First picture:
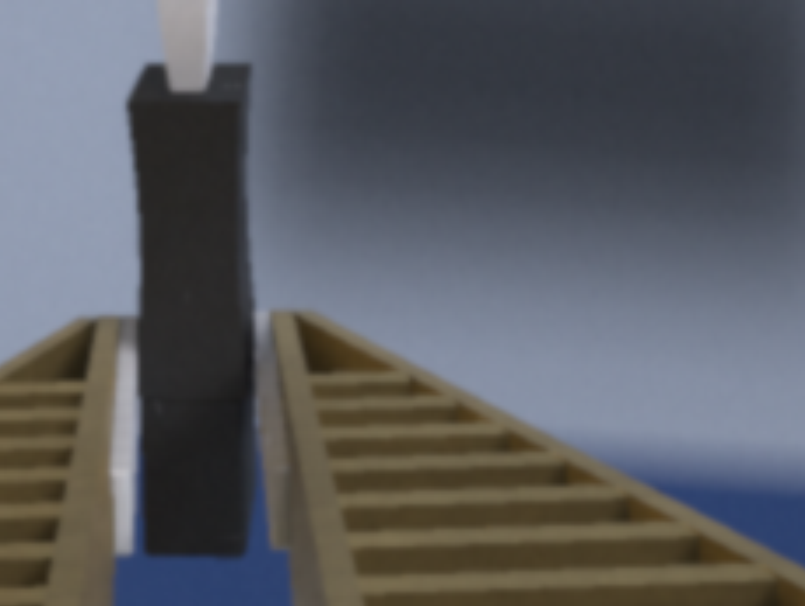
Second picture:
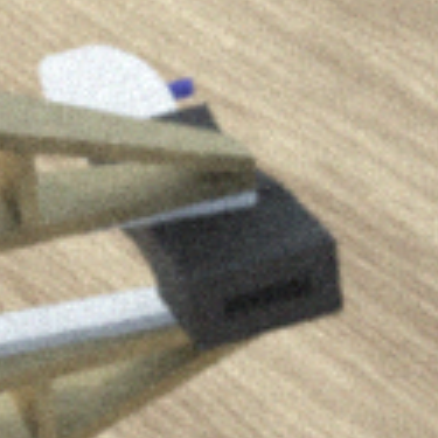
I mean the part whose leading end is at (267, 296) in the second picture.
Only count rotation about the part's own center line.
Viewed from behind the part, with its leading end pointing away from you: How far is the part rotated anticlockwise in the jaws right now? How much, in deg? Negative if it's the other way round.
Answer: -6
